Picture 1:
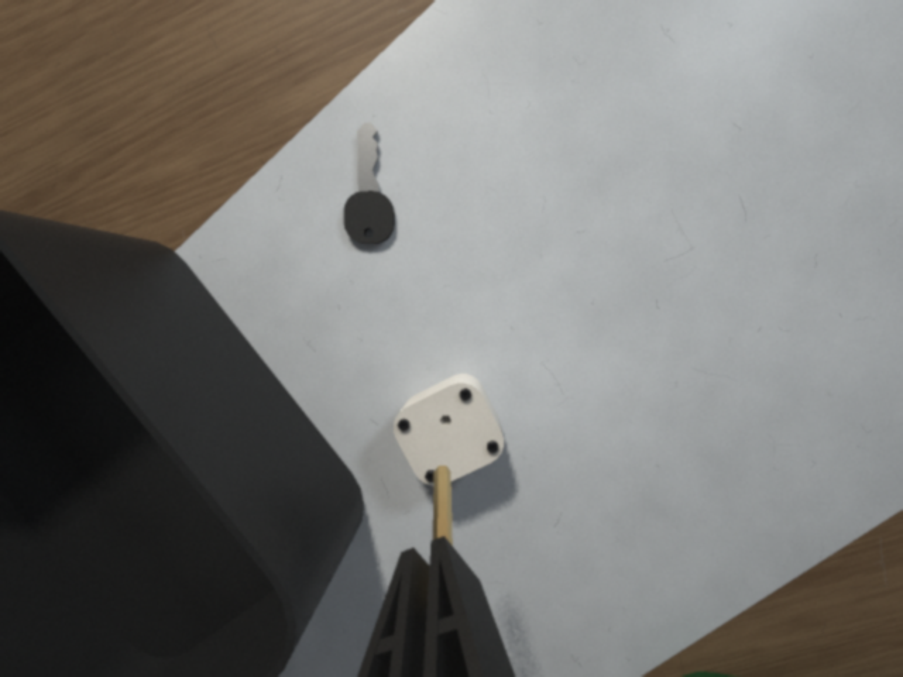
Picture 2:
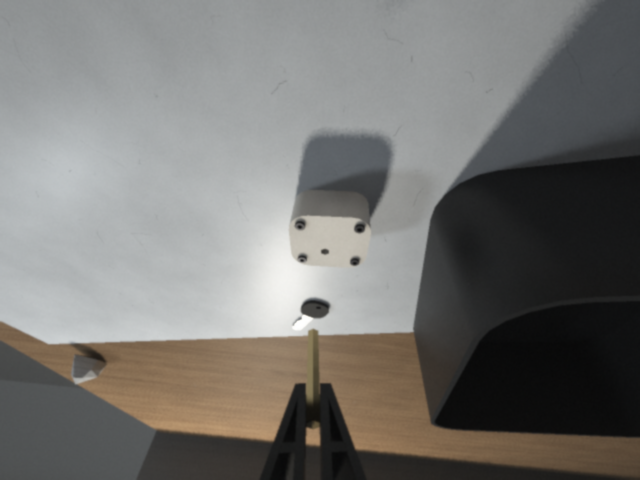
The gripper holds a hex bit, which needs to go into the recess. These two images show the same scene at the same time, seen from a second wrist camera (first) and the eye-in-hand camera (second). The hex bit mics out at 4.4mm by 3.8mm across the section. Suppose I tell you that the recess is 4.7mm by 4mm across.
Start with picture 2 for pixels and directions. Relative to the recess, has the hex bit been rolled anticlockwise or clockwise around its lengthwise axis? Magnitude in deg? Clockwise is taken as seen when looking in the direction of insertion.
Hard to tell from this view: somewhere between 25° clockwise and 5° anticlockwise. A closer look or another angle would help.

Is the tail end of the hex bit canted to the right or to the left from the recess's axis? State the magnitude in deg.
right, 4°

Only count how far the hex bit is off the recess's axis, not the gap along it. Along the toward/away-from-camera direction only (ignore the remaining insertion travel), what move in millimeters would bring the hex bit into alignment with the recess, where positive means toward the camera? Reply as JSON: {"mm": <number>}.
{"mm": -1.3}

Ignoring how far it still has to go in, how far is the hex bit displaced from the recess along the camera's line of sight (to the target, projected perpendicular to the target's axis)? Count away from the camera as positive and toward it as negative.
-1.3 mm

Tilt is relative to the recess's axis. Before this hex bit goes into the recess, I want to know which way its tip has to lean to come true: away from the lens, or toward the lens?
Toward the lens

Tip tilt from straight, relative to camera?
20° away from the camera.
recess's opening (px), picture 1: (445, 420)
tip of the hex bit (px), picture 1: (442, 470)
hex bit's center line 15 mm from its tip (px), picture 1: (442, 518)
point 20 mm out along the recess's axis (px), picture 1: (440, 439)
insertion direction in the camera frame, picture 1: [0.06, -0.10, 0.99]
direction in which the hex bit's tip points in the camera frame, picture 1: [-0.02, -0.44, 0.90]
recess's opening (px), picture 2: (325, 251)
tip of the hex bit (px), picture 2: (313, 332)
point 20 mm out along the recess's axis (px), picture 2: (322, 285)
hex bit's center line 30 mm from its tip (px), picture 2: (313, 413)
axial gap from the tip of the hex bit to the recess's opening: 42.7 mm
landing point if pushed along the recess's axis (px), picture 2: (320, 249)
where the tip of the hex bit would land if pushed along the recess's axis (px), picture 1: (452, 421)

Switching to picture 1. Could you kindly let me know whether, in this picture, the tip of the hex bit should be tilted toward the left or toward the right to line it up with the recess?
The tip should be tilted toward the right.

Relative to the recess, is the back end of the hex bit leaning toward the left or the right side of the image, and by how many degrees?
Toward the right side, 9 degrees
